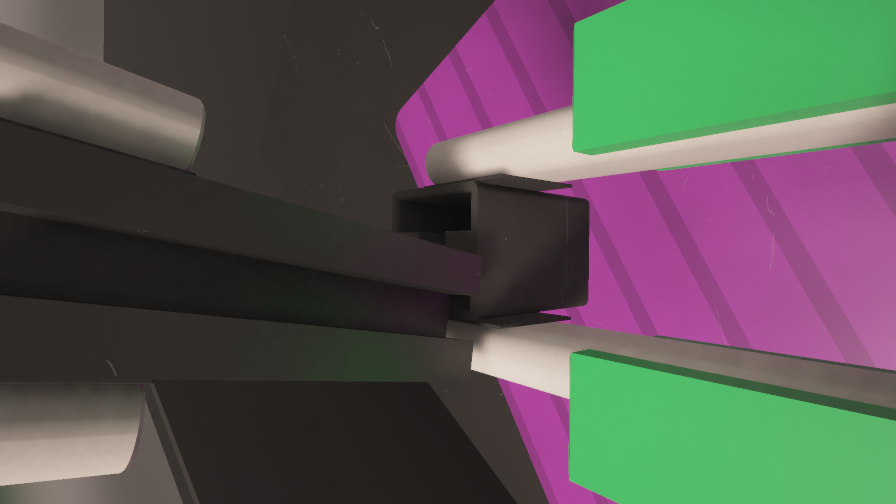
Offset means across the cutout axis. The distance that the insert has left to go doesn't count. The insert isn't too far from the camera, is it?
No, it isn't.
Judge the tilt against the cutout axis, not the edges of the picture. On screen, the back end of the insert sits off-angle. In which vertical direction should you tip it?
Down
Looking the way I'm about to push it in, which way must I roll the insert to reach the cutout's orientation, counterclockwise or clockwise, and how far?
Clockwise, 3°.
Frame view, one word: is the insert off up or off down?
down
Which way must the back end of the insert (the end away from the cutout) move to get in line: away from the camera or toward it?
Away from the camera
